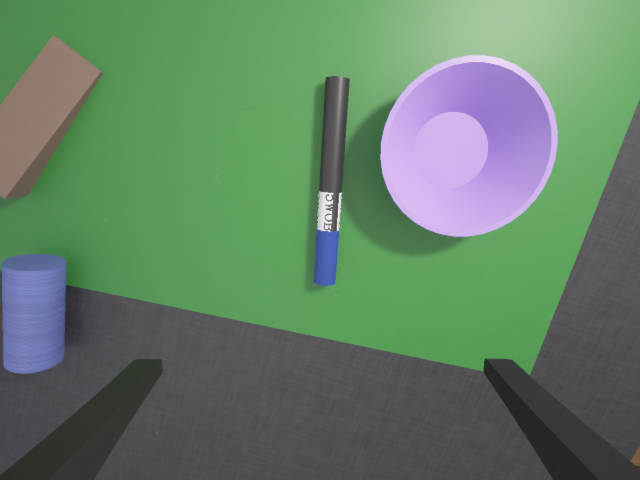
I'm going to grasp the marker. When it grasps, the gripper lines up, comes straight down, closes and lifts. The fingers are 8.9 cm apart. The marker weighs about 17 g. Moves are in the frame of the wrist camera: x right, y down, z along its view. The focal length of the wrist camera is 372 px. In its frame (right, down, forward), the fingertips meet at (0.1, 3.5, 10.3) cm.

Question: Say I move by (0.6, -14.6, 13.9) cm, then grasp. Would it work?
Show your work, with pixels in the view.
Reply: Open fingertips: (262, 69) and (398, 68)
Their height above the table: 0.7 cm
Way in: clear.
Between the pads: nothing. They close 0.3 cm to the side of it.
Answer: No

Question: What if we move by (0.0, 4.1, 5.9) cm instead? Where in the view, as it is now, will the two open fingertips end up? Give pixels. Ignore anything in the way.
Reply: (219, 413) and (424, 413)

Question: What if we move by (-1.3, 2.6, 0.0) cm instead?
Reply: (114, 457) and (435, 458)

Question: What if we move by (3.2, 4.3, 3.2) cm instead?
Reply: (287, 454) and (532, 454)
